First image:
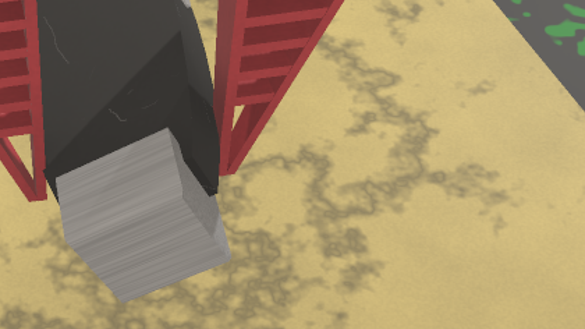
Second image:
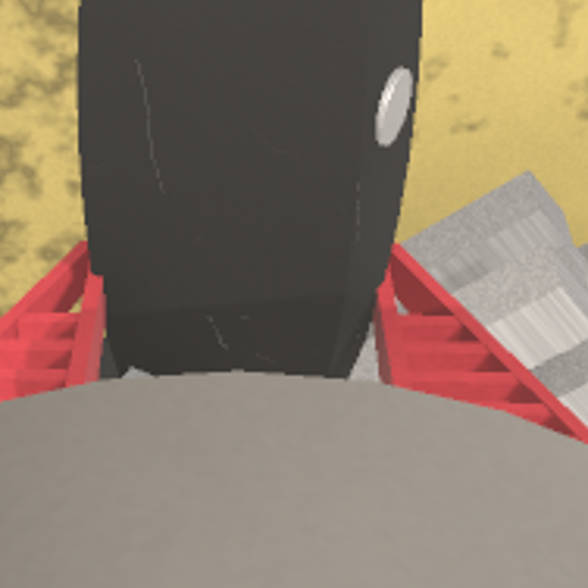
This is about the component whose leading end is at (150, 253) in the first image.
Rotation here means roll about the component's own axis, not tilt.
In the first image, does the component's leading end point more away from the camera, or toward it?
Toward
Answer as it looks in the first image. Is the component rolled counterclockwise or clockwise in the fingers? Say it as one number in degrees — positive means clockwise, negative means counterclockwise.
-27
